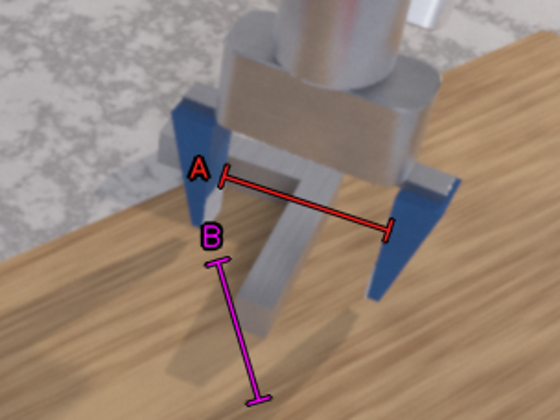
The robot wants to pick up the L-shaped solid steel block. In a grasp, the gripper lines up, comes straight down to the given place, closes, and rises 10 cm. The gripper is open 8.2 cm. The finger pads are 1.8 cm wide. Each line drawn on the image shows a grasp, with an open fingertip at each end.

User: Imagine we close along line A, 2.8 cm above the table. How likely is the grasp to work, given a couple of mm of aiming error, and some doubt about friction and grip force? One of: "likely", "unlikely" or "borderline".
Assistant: unlikely
